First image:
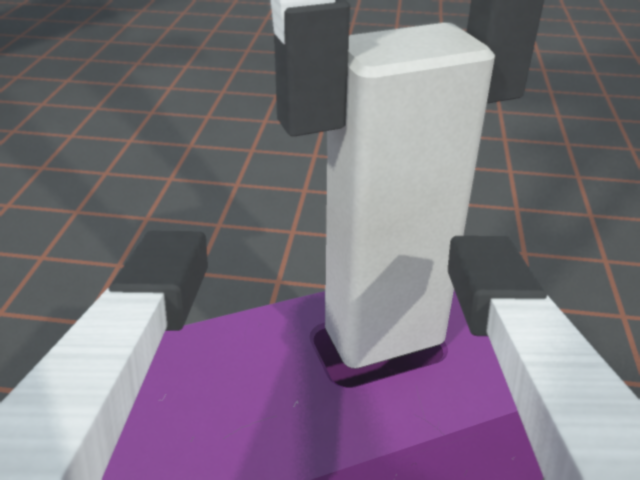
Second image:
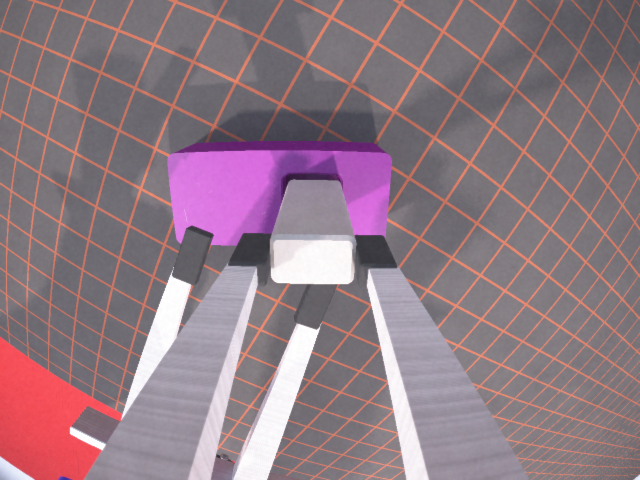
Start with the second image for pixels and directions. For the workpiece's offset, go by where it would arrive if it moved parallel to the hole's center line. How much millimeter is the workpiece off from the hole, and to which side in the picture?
1.2 mm to the right
